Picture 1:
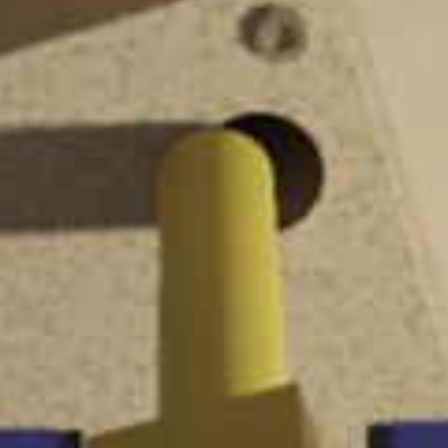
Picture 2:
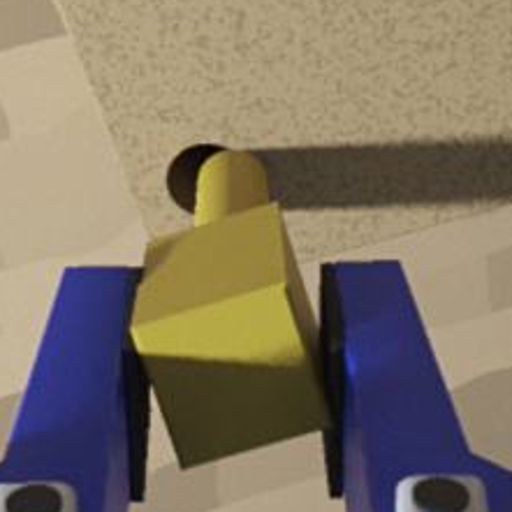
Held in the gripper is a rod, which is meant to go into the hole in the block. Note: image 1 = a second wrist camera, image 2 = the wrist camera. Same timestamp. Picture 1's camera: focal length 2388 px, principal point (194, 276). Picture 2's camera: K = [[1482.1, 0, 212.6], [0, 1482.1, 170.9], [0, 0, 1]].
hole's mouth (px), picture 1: (258, 174)
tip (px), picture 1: (215, 178)
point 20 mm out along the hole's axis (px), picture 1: (263, 263)
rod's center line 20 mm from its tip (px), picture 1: (219, 304)
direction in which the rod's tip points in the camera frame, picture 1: [-0.01, -0.54, 0.84]
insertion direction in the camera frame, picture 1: [0.00, -0.40, 0.92]
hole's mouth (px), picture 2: (206, 180)
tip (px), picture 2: (232, 183)
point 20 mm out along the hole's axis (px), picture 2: (205, 242)
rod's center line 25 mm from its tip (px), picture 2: (232, 234)
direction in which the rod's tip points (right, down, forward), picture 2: [0.01, -0.25, 0.97]
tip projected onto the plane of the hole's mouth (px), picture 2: (232, 180)
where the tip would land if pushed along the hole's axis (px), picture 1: (215, 174)

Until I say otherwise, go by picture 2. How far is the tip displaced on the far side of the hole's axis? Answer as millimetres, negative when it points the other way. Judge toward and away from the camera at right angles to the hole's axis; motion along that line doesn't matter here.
0

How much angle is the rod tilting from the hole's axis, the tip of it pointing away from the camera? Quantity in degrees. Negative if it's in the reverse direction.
9.5

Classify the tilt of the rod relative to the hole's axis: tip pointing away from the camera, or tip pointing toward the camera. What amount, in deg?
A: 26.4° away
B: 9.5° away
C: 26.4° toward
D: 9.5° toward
B

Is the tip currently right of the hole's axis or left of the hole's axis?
right

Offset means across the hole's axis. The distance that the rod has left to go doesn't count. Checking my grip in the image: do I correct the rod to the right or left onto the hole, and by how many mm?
Left, 4 mm
